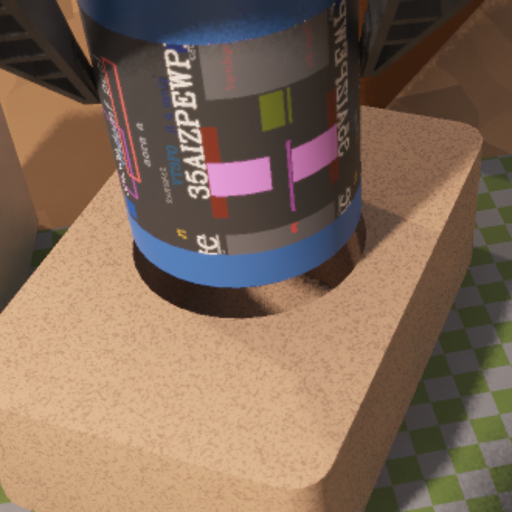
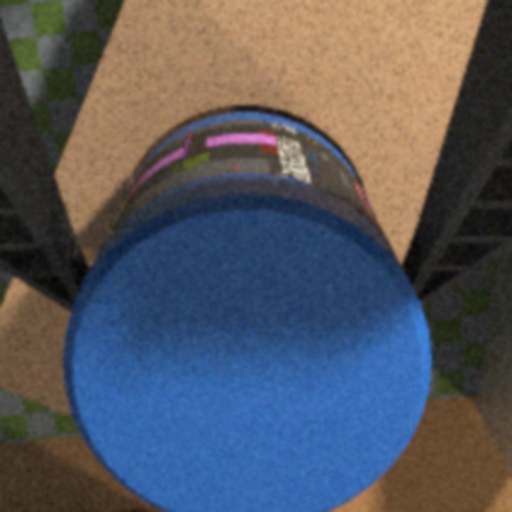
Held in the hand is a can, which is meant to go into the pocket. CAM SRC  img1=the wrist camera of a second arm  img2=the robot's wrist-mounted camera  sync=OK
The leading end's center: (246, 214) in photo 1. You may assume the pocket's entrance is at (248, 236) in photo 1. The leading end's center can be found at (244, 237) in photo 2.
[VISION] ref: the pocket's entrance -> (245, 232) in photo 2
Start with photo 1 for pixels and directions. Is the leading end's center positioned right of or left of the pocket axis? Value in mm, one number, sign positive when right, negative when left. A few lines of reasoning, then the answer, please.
Leading end at (246, 214), pocket at (248, 236)
Gap along the axis ≈ 8.9 mm
Pushed straight in, it lands at (249, 239)
Its miss has a component of 0.0 px right
Scale that way ≈ 3.54 px/mm
Offset = 0.0 / 3.54 = 0.0 mm
Final answer: 0.0

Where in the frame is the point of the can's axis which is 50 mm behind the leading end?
(225, 44)

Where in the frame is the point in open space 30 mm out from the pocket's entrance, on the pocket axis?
(237, 145)

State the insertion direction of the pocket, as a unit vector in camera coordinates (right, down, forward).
[0.06, 0.62, 0.78]

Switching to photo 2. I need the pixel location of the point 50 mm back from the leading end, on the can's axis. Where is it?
(245, 306)

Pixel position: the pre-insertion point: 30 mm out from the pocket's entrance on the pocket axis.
(245, 268)

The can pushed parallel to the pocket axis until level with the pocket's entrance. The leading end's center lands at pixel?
(244, 227)

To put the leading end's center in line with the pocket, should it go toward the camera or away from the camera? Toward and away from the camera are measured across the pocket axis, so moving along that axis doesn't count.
Away

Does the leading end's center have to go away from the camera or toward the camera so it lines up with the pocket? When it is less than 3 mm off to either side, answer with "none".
none
